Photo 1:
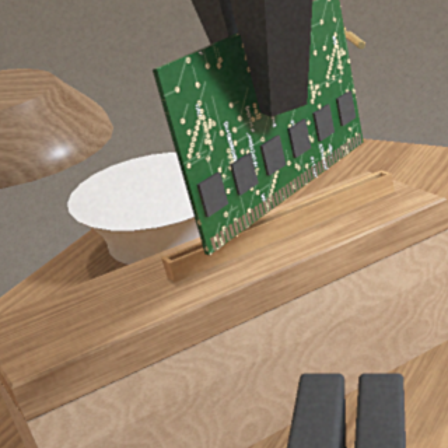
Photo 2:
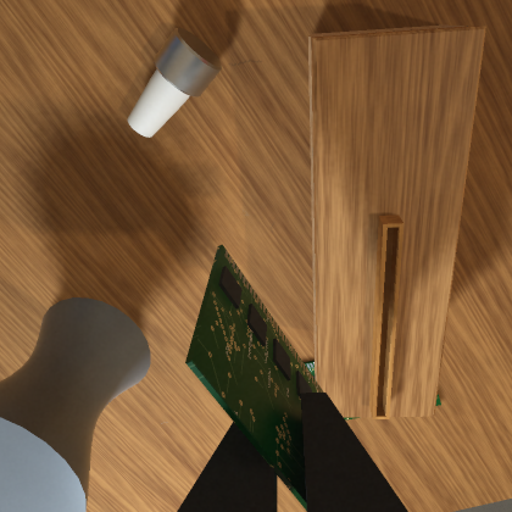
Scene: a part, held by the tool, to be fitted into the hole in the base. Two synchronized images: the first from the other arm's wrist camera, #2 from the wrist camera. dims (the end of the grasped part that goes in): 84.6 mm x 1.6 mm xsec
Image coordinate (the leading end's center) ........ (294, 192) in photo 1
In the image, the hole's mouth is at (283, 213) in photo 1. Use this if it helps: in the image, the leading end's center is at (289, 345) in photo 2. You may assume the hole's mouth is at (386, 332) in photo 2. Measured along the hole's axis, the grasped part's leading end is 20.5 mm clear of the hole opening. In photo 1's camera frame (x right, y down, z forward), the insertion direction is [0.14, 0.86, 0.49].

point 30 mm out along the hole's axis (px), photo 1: (264, 129)
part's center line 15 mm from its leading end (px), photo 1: (283, 143)
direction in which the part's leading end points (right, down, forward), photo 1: [0.14, 0.86, 0.49]
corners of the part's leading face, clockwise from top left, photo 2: (221, 251), (226, 249), (345, 424), (341, 425)
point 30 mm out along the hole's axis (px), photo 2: (408, 394)
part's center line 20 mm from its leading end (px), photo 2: (291, 393)
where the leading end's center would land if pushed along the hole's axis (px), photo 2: (288, 308)
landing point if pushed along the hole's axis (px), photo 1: (307, 253)
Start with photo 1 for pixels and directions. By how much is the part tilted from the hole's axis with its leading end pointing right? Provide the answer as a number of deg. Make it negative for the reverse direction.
0
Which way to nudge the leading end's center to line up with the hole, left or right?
left
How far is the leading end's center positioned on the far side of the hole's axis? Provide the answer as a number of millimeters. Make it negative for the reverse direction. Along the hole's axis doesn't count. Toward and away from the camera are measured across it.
-38.0
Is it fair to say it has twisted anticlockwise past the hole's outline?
Yes
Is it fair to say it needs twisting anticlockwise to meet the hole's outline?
No
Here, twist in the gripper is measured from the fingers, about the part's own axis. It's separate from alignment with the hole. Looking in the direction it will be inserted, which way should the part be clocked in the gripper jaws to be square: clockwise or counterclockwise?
Clockwise
